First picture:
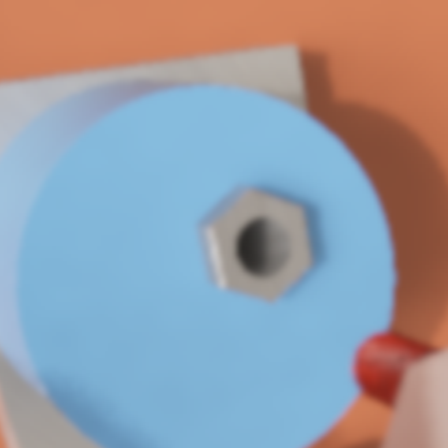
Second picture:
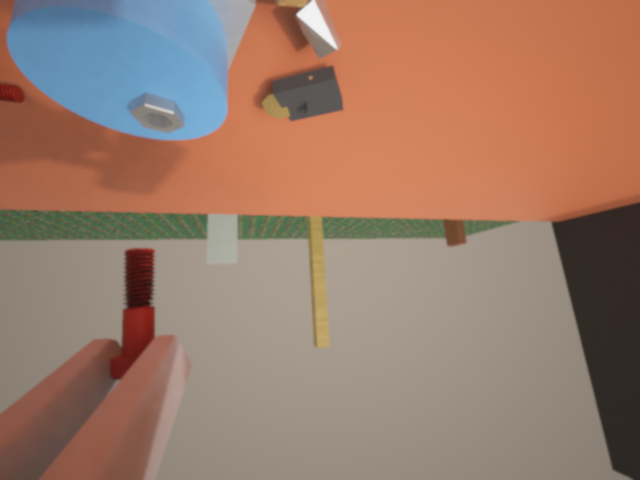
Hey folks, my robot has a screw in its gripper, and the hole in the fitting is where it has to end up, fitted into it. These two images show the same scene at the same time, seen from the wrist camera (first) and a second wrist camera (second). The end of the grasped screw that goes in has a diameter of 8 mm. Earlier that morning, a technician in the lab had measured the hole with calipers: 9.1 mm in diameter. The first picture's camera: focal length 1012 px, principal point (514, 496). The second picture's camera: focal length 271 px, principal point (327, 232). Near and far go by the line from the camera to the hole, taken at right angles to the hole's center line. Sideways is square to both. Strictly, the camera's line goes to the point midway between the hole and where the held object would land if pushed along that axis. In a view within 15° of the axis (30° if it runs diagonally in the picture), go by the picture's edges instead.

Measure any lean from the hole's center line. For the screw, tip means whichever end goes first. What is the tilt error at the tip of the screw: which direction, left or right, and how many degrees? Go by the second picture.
Left, 3°
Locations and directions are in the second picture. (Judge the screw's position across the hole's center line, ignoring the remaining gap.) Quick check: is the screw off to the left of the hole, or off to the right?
It's off to the left.
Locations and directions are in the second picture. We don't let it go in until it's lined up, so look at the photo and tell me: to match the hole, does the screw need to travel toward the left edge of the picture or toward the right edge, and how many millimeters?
Toward the right edge, 2.2 mm
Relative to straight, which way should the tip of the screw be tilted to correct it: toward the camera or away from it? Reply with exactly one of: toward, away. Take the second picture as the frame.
toward
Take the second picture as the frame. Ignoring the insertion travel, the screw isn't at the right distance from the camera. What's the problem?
It's too close to the camera.
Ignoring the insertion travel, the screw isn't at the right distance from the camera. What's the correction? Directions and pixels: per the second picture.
Move it farther from the camera.
